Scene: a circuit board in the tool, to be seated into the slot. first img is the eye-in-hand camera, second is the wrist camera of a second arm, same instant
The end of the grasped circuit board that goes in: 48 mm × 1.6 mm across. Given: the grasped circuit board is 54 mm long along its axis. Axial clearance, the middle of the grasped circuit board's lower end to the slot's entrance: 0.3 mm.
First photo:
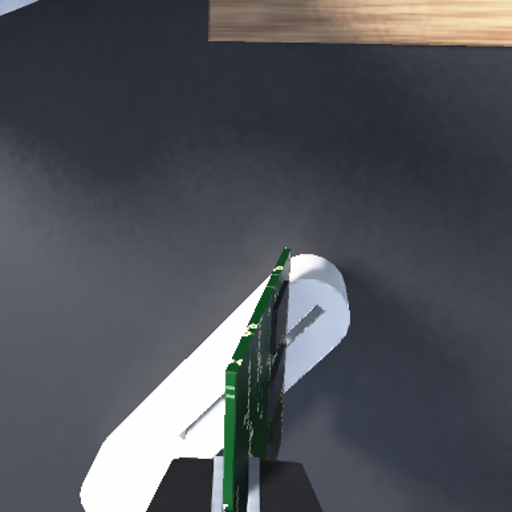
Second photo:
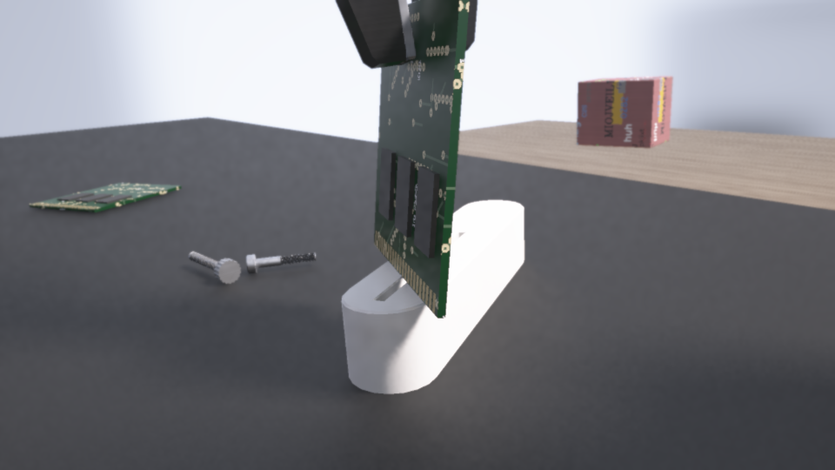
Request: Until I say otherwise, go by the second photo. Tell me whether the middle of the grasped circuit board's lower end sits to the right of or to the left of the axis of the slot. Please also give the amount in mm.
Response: 5.3 mm left

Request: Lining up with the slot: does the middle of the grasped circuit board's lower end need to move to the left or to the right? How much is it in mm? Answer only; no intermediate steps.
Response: 5.3 mm right

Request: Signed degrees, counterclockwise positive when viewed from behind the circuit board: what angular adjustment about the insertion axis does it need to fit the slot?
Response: -40.3

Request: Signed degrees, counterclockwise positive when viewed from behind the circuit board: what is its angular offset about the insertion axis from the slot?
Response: +40.3

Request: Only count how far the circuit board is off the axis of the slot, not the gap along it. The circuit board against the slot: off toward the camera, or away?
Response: toward the camera

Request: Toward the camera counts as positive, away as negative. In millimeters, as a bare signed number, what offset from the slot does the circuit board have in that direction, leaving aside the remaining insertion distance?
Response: 9.9

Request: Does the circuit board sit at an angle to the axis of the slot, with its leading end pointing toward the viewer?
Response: Yes

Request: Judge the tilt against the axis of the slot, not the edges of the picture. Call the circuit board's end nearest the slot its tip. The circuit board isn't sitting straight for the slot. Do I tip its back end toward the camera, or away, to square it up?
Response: Toward

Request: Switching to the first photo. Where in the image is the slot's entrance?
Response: (247, 377)

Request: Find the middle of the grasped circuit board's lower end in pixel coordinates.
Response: (282, 348)

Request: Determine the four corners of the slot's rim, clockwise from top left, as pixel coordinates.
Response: (178, 436), (317, 305), (323, 311), (184, 441)

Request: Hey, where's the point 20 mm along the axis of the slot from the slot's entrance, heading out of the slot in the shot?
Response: (239, 428)

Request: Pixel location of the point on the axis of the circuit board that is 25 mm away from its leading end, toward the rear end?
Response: (263, 409)

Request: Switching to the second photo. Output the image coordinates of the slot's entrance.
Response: (426, 260)

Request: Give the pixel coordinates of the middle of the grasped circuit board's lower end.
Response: (403, 275)

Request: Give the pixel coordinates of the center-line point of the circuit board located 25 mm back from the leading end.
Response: (410, 156)

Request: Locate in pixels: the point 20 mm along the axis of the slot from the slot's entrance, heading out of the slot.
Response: (422, 172)

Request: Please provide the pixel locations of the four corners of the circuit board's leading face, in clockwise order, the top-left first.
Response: (374, 245), (380, 245), (444, 317), (436, 318)

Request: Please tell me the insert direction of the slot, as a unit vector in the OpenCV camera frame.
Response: [0.06, 0.96, 0.28]

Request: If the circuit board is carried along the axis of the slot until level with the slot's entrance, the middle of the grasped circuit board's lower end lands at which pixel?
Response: (403, 276)

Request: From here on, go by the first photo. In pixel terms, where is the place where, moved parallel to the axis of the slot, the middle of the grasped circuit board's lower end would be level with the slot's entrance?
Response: (282, 348)
